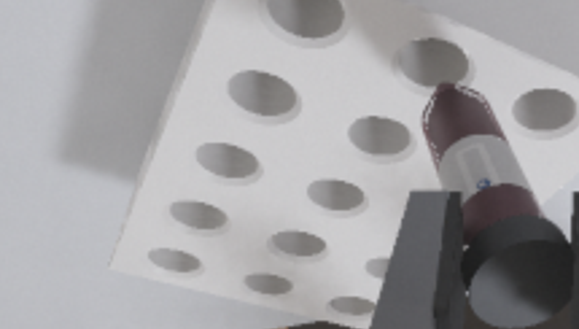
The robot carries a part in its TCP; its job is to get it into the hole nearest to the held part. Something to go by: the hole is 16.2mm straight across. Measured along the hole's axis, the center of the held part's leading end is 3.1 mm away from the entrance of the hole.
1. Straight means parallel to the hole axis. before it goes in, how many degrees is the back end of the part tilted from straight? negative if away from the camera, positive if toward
+20.4°
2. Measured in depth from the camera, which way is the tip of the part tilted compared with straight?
Away from the camera
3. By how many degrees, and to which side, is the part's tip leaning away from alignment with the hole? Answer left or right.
12.4 degrees, left
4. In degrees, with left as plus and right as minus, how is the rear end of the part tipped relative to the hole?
-12.4°
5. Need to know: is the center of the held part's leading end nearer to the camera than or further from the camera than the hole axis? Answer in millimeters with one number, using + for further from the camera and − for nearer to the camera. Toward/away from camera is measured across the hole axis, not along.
3.0
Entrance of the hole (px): (433, 69)
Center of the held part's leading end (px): (444, 89)
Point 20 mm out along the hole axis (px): (428, 136)
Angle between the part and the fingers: 15.4°
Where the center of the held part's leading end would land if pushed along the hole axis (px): (445, 79)
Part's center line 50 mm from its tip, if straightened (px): (432, 280)
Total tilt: 23.7°
